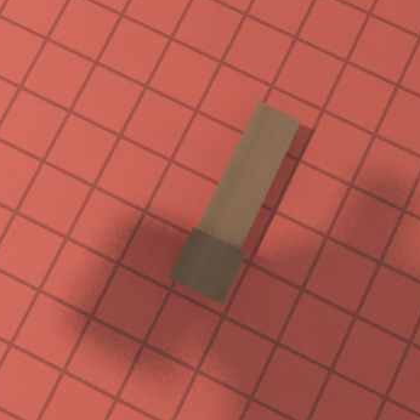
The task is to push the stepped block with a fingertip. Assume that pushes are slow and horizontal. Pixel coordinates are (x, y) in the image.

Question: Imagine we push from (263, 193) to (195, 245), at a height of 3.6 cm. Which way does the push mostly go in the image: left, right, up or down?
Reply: left

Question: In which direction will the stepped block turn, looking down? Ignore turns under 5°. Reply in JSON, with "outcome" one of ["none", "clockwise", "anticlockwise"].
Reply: {"outcome": "none"}
